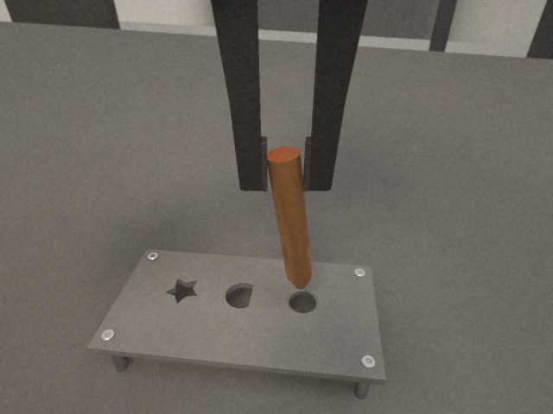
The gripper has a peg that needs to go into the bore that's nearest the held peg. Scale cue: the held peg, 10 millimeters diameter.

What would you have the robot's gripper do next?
Tilt the peg's upper end 7° right, pivoting on its bottom. Move the peg 1.0 mm right and 5.6 mm farther from the camera. Then slide it straight in.
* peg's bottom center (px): (300, 284)
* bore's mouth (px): (302, 300)
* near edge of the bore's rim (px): (302, 311)
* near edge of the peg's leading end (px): (300, 289)
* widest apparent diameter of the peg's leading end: 12 px
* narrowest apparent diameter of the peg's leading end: 9 px
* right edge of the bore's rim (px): (316, 301)
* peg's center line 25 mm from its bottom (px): (293, 233)
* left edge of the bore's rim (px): (288, 299)
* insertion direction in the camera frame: [0.01, 0.82, 0.58]
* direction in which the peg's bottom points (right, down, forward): [0.13, 0.81, 0.57]
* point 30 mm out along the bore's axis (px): (305, 245)
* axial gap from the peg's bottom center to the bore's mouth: 15.3 mm
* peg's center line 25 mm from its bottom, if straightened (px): (303, 233)
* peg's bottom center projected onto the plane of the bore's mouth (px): (299, 311)
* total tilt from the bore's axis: 7°
